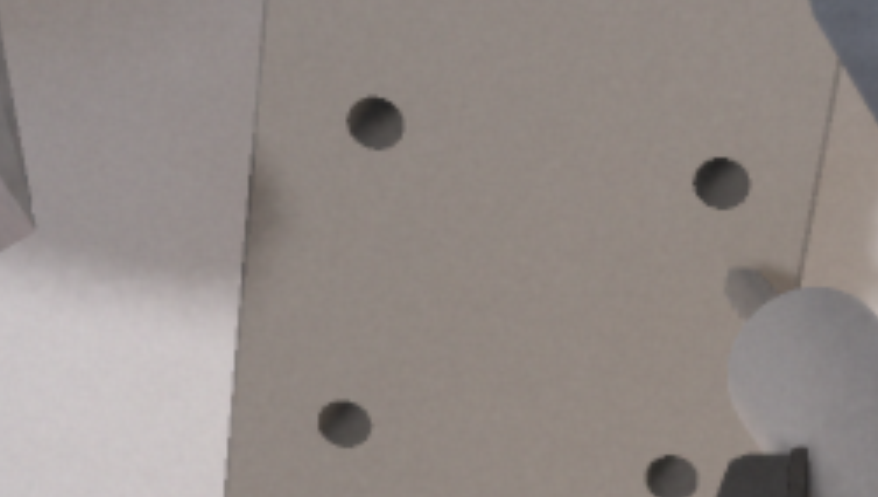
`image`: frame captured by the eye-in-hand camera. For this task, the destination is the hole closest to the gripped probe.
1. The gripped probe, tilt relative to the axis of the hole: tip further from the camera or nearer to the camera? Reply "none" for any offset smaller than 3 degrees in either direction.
further

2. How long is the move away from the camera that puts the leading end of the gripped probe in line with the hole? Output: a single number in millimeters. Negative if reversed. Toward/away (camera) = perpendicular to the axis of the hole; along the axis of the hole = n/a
-8

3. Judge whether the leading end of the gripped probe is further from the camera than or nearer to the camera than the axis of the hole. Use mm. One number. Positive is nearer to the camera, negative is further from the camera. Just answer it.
-8

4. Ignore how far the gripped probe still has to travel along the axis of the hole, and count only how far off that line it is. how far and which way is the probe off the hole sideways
2 mm right

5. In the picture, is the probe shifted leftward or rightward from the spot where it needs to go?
It's shifted rightward.

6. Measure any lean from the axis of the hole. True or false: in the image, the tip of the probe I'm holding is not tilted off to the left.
False

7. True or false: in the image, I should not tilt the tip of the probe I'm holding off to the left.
True

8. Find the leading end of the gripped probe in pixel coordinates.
[730, 270]

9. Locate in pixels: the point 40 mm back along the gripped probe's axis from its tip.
[868, 441]

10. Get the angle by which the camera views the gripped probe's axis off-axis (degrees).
22 degrees

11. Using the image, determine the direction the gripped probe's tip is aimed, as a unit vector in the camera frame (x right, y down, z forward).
[-0.30, -0.20, 0.93]

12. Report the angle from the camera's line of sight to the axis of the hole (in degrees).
25 degrees

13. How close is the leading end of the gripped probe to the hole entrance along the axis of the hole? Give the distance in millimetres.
0 mm

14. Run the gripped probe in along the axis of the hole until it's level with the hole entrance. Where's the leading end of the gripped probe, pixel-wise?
[731, 268]
